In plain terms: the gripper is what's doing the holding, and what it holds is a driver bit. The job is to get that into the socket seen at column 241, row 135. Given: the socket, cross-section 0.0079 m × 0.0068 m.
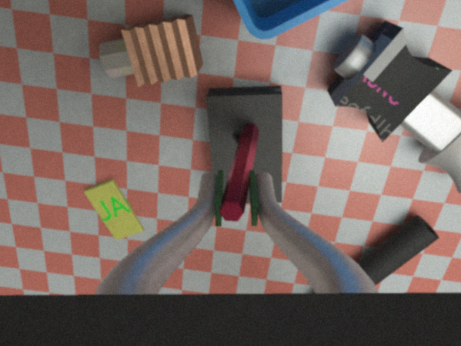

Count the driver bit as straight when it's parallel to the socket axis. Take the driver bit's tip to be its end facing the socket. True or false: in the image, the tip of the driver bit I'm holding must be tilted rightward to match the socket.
False
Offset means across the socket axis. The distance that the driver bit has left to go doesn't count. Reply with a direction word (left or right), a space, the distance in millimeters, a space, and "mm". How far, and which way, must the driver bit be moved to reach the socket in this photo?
left 4 mm
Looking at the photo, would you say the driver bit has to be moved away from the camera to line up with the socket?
Yes
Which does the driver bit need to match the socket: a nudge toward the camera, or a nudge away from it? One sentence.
It needs a nudge away from the camera.
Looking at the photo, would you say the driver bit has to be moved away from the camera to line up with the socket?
Yes
